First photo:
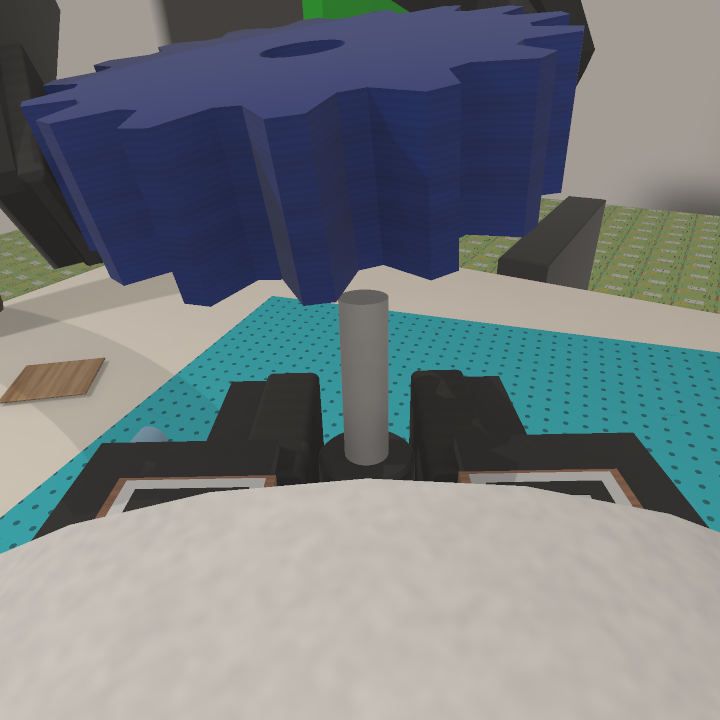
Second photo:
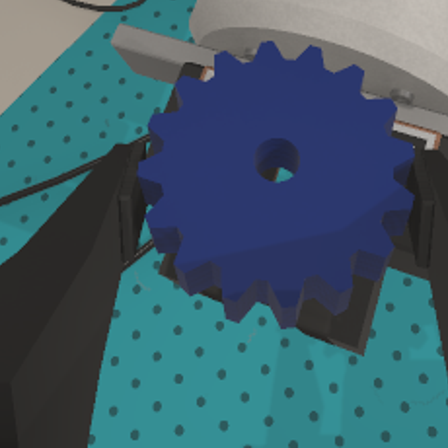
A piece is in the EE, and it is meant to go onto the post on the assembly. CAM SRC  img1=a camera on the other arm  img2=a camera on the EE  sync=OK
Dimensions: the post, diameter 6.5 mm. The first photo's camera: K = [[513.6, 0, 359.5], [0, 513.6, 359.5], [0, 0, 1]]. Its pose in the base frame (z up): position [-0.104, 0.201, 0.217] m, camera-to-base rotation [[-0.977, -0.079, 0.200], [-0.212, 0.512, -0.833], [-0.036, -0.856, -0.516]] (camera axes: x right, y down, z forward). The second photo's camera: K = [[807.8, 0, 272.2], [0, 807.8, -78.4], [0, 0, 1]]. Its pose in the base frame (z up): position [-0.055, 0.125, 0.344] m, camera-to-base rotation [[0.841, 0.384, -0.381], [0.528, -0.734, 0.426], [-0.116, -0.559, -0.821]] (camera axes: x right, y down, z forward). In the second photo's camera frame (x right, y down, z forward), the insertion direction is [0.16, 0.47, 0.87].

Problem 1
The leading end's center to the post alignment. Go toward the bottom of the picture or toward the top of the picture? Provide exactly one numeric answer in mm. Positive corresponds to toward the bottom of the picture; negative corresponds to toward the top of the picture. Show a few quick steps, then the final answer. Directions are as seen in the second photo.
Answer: Leading end at (276, 188), post at (252, 255)
Gap along the axis ≈ 15.3 mm
Pushed straight on, it lands at (289, 202)
Its miss has a component of 51.4 px toward the top of the picture
Scale that way ≈ 5.74 px/mm
Offset = 51.4 / 5.74 = 9.0 mm
Answer: 9.0

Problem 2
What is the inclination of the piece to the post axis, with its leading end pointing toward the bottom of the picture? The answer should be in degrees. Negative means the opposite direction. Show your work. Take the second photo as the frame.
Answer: Leading end at (276, 188)
10 mm back along its center line: (276, 163)
If it were straight, that would be at (266, 176)
The difference has a component of 13.4 px toward the top of the picture
At about 6.4 px/mm, that's 13.4 / 6.4 = 2.1 mm
Its back end leans asin(2.1 / 10) = 12° that way, so its leading end points toward the bottom of the picture
Answer: 12

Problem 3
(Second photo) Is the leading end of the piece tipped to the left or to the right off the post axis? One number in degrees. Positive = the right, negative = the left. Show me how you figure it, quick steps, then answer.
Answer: Leading end at (276, 188)
10 mm back along its center line: (276, 163)
If it were straight, that would be at (266, 176)
The difference has a component of 10.0 px to the right
At about 6.15 px/mm, that's 10.0 / 6.15 = 1.6 mm
Its back end leans asin(1.6 / 10) = 9° that way, so its leading end points to the left
Answer: -9

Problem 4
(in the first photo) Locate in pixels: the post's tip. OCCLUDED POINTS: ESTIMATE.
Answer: (363, 296)

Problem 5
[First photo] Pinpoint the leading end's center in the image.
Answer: (323, 182)

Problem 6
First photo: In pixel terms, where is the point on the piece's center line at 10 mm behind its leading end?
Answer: (305, 67)

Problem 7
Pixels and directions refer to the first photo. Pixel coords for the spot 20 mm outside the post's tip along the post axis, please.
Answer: (359, 127)

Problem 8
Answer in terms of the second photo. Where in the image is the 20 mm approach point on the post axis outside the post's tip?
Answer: (229, 241)

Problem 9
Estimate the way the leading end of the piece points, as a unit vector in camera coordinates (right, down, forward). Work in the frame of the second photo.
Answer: [0.00, 0.65, 0.76]

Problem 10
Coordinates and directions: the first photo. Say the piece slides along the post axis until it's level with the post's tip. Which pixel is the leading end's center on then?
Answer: (330, 327)

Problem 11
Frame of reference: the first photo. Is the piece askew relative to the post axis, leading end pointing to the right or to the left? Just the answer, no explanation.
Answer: right
